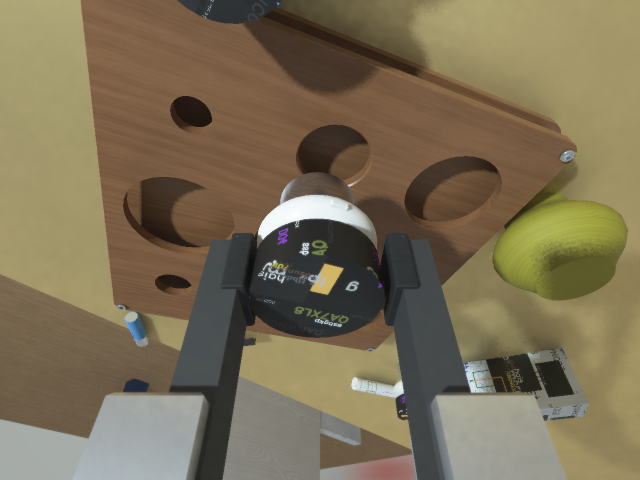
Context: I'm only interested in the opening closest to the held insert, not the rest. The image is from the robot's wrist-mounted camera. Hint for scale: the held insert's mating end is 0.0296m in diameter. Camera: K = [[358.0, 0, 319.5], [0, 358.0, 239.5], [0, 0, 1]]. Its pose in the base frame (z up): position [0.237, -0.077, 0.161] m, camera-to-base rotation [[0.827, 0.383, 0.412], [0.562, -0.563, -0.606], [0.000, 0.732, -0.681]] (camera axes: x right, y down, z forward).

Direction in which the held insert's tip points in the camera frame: [0.00, -0.69, 0.72]
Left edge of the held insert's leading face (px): [282, 202]
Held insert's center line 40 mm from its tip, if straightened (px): [316, 282]
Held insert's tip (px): [317, 201]
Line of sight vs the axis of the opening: 35°
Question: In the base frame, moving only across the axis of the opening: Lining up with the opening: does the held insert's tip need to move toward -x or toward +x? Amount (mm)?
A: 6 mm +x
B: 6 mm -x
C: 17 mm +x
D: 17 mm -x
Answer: A
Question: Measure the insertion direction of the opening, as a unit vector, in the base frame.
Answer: [0.00, 0.00, -1.00]
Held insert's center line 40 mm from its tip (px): [316, 277]
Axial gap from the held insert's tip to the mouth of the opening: 29 mm
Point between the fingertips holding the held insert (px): [320, 255]
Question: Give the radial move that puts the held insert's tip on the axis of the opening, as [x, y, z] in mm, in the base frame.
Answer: [6.1, 4.4, 0.0]
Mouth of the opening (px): [334, 159]
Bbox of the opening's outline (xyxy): [297, 126, 370, 188]
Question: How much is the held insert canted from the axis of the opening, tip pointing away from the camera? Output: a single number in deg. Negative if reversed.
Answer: 4
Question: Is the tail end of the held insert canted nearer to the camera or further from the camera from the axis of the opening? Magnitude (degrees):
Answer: Nearer, 4°
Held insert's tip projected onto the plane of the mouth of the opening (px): [317, 160]
